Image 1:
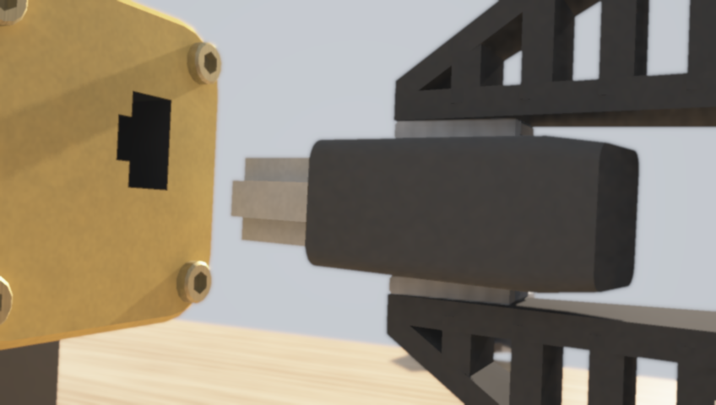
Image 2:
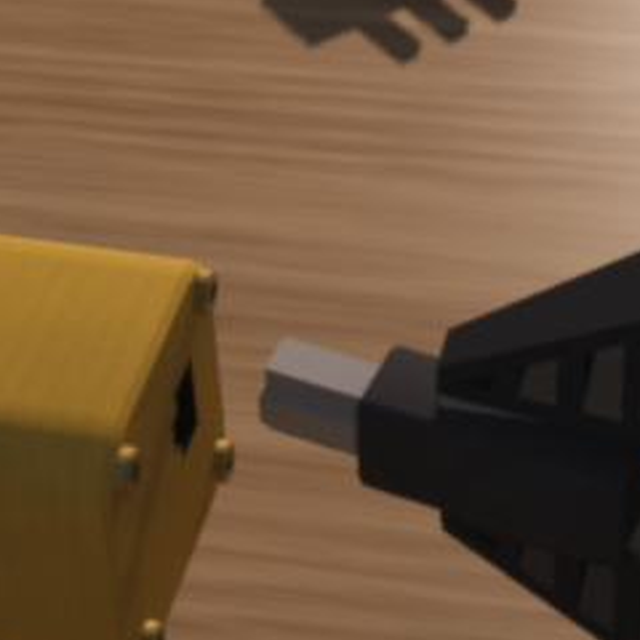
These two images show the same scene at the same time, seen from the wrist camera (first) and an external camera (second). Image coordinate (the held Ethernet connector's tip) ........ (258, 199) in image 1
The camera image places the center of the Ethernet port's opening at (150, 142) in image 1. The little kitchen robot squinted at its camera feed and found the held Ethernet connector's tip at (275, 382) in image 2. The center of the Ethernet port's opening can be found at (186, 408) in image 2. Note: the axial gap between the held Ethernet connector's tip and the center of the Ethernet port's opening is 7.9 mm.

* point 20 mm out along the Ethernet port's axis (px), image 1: (279, 141)
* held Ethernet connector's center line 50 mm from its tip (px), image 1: (608, 217)
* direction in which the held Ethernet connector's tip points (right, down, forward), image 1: [-0.79, -0.04, 0.61]
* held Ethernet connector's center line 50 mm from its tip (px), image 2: (629, 492)
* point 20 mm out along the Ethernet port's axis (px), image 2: (335, 431)
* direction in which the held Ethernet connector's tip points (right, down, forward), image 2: [-0.88, -0.23, 0.41]
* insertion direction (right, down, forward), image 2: [-0.95, -0.11, 0.29]
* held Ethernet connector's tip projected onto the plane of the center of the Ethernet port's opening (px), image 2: (220, 374)
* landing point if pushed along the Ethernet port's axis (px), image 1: (214, 197)

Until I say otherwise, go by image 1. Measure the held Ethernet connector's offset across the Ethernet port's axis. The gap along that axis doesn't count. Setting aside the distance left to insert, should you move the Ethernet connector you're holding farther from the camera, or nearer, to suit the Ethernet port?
Nearer

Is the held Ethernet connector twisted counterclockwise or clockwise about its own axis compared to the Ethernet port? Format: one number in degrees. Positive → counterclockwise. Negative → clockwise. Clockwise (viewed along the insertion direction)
1

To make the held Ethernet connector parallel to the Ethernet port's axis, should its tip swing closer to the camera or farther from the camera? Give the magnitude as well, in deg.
closer, 11 degrees

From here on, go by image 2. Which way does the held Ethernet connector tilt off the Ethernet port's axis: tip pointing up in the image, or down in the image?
up

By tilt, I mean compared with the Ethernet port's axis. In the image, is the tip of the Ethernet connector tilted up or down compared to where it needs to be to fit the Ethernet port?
up
